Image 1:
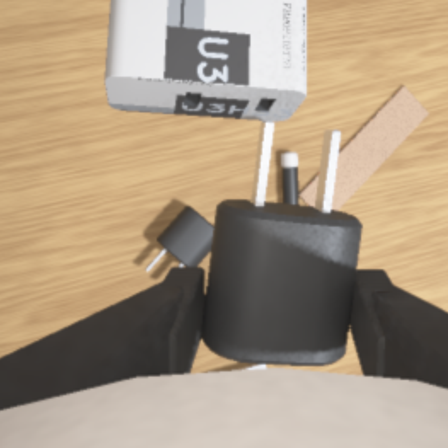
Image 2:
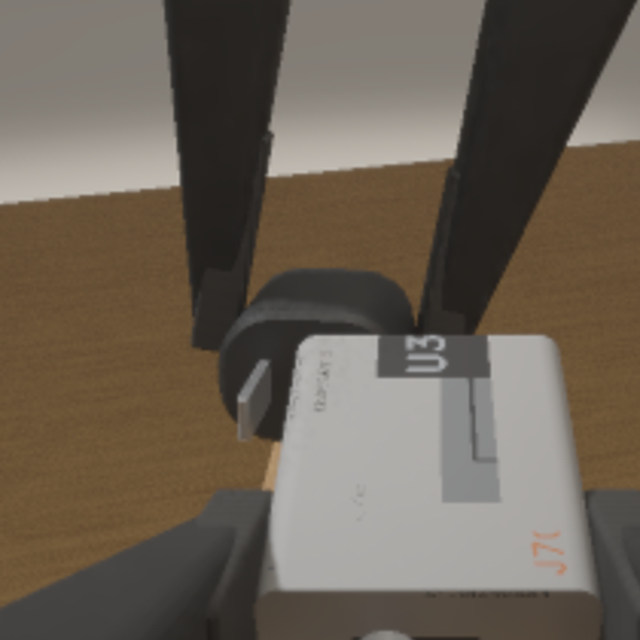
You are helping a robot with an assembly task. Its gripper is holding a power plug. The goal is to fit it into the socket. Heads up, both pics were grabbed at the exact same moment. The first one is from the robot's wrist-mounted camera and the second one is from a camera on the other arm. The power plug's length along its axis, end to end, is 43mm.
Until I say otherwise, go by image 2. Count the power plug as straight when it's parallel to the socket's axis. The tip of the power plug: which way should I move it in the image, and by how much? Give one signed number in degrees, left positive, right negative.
-5°
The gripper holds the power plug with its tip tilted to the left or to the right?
The tip is tilted to the left.
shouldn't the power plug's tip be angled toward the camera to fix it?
no
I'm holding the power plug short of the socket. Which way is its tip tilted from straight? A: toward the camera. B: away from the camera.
A
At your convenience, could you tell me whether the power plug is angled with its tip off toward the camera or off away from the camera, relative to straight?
Toward
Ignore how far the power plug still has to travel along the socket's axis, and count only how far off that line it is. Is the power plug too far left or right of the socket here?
left
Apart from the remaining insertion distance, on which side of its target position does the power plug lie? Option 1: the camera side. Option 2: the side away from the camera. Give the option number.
2
